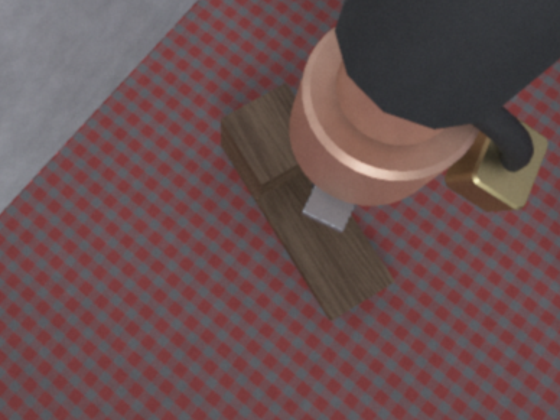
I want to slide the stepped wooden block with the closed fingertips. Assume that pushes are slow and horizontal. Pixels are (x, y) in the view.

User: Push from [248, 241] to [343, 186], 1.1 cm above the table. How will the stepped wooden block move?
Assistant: It slides, and turns counterclockwise by about 30° (seen from above).
